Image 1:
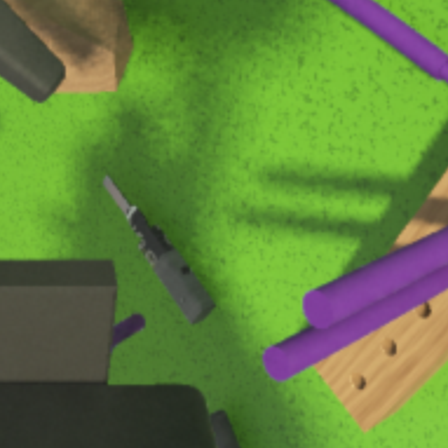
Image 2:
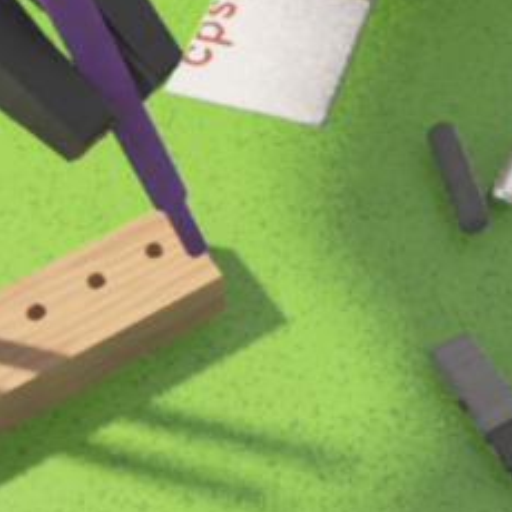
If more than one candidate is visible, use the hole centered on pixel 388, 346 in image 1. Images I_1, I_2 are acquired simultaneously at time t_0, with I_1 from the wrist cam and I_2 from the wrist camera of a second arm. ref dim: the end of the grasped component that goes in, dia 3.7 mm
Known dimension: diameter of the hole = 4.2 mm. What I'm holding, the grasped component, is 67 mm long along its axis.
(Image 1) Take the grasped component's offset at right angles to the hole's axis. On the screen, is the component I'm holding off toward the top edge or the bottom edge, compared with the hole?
top
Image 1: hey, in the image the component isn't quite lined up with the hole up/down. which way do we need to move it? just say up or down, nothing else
down
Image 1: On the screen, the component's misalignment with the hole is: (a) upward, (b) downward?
(a) upward
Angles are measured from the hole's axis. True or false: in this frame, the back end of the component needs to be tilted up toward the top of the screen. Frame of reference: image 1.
True
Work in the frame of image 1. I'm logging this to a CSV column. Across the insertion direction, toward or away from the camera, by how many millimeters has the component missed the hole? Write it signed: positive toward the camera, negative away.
-20.2
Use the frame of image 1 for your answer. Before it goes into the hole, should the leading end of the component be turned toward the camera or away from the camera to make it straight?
toward
